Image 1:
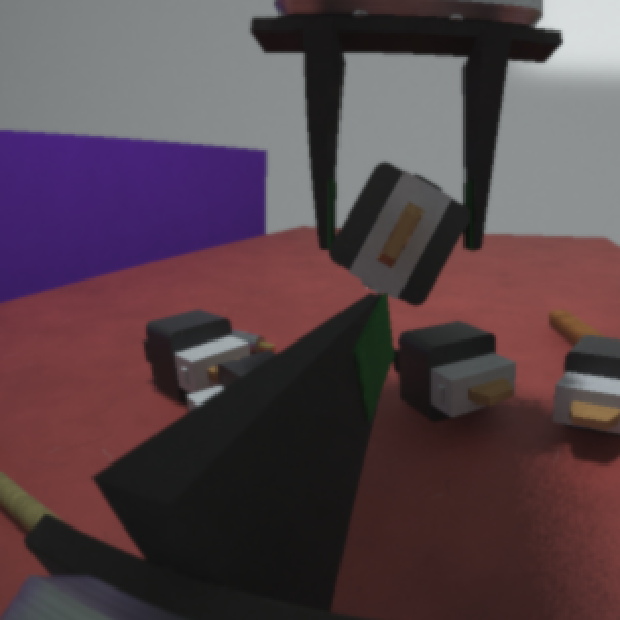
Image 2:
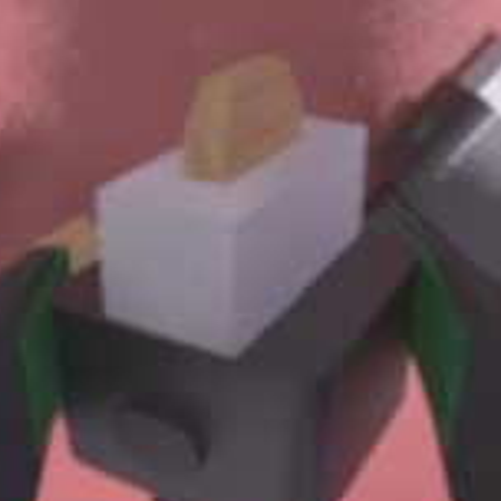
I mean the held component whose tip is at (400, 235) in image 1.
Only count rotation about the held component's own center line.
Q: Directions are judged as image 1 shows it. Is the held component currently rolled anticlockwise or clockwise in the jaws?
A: clockwise
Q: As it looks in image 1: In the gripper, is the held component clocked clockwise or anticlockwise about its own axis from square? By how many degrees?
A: clockwise, 29°
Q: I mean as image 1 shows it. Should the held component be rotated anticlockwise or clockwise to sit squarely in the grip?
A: anticlockwise
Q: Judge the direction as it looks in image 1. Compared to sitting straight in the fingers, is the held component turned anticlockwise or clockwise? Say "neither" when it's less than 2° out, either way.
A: clockwise
